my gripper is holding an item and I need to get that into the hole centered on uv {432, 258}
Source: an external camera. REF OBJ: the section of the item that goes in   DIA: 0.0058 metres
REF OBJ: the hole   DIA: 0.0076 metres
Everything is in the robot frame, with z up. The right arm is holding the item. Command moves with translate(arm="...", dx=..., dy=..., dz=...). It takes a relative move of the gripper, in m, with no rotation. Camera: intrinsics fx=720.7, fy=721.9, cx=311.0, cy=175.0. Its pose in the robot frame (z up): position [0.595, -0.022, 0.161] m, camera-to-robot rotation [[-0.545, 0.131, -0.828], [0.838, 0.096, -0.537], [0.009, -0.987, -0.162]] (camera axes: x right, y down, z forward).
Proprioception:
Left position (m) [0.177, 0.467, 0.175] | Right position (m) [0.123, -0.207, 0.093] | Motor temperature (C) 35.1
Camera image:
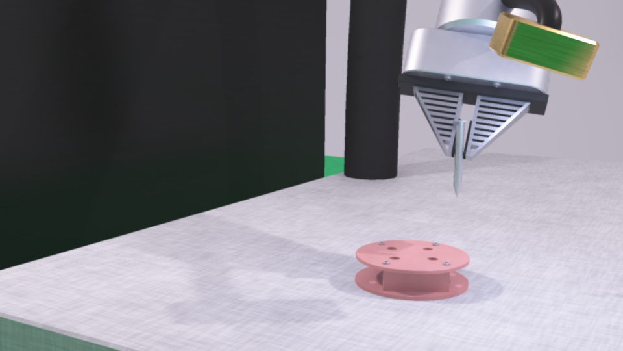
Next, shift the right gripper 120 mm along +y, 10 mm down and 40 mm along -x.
translate(arm="right", dx=-0.040, dy=0.120, dz=-0.010)
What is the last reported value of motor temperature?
35.1 C
